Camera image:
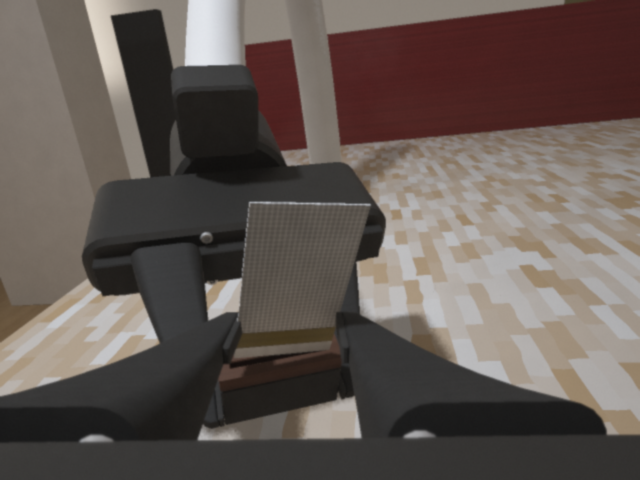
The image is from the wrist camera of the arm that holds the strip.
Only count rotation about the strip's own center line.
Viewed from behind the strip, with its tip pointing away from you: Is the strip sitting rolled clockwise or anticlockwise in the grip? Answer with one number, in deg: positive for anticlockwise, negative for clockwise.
14
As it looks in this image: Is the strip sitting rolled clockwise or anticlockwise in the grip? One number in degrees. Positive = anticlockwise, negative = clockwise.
14
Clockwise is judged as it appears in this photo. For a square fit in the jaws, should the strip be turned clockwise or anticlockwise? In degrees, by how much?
Clockwise, 14°
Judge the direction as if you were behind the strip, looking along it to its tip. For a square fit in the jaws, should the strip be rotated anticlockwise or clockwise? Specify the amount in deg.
Clockwise, 14°
